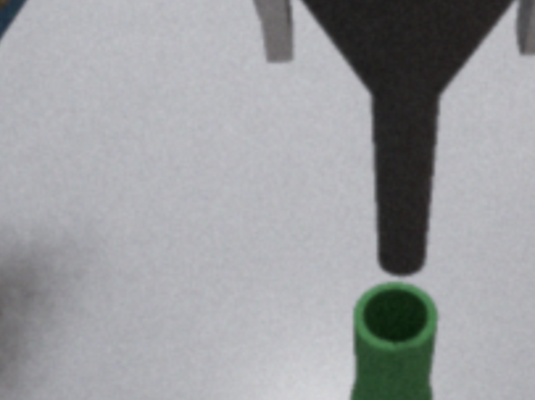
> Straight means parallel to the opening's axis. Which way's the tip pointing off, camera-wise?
Toward the camera.
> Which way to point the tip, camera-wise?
Away from the camera.
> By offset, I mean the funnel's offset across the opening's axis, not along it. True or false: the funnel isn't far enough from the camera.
True
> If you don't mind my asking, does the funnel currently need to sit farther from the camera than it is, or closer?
farther
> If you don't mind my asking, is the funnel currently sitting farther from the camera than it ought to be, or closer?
closer
